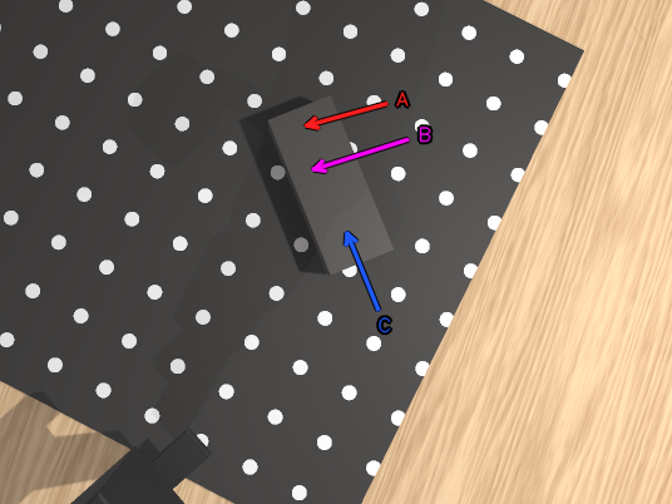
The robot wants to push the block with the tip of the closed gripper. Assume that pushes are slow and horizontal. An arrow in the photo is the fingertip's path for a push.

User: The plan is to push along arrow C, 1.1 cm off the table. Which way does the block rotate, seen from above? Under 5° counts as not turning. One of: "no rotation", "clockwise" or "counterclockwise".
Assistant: no rotation

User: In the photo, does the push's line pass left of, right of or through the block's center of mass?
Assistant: Through it

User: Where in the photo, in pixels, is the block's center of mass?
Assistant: (328, 187)

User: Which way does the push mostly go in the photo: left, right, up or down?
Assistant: up

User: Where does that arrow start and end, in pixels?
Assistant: From (378, 309) to (347, 233)
